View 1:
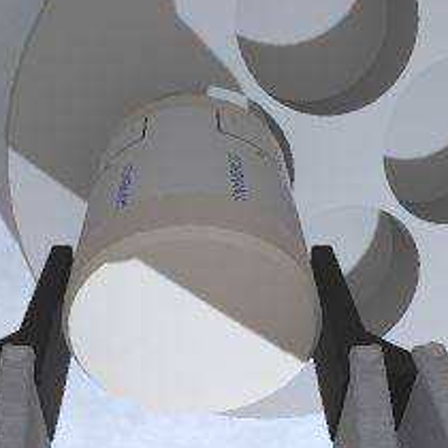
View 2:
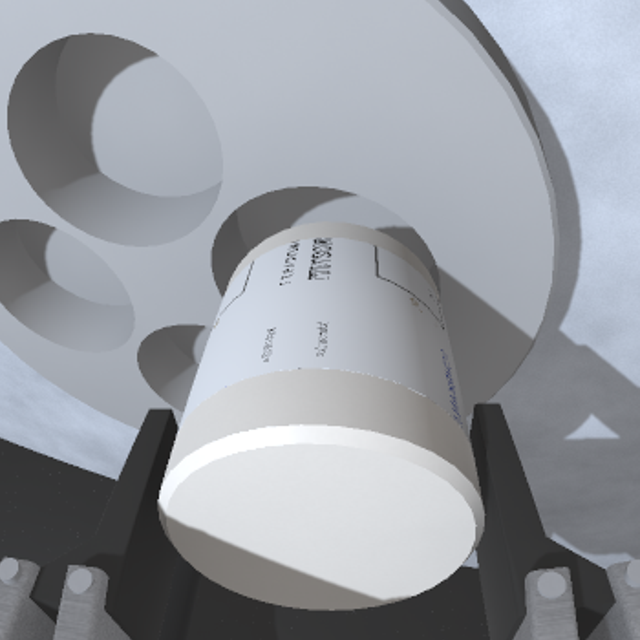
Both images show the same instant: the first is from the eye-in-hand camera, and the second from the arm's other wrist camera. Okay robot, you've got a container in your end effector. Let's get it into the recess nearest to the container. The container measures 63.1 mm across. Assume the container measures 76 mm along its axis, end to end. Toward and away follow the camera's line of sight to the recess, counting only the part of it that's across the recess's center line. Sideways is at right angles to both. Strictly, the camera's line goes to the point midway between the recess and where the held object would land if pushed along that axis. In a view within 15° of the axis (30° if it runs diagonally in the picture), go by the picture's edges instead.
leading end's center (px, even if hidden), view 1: (191, 178)
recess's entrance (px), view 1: (199, 183)
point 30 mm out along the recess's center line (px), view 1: (215, 214)
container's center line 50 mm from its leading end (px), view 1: (191, 271)
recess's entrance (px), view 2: (322, 284)
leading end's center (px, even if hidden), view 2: (332, 317)
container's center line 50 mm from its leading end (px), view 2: (324, 446)
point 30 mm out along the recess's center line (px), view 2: (302, 363)
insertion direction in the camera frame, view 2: [0.13, -0.76, 0.64]
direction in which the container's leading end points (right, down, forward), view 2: [-0.01, -0.61, 0.79]
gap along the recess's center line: 8.6 mm
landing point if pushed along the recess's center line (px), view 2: (337, 297)
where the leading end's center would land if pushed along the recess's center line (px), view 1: (188, 171)
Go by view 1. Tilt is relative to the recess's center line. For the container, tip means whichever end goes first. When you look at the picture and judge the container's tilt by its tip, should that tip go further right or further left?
The tip should go further left.
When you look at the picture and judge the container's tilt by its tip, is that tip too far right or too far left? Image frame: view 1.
The tip is too far right.
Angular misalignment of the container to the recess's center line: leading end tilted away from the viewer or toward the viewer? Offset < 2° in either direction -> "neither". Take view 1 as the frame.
toward
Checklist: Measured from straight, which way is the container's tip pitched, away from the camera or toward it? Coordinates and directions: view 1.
The tip is pitched 8° toward the camera.
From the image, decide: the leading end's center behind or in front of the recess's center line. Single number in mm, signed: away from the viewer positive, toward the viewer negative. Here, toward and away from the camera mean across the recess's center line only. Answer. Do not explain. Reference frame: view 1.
-6.0
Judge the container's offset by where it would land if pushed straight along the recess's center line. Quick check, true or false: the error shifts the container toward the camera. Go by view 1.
True
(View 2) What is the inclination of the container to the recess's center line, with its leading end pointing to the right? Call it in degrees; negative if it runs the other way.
-5
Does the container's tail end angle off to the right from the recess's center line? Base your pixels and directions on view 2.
yes
